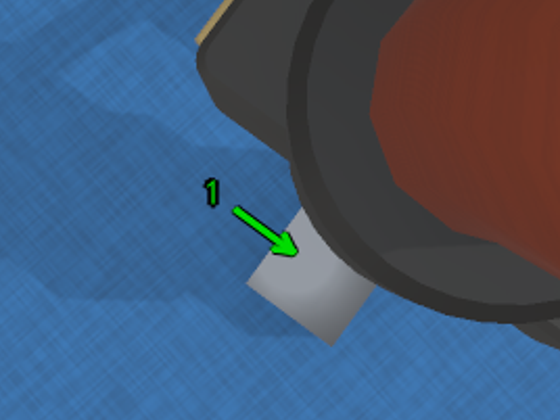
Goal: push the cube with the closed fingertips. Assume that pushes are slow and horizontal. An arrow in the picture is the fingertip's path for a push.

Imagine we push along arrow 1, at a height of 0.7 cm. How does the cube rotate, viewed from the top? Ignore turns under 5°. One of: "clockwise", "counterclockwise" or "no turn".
no turn
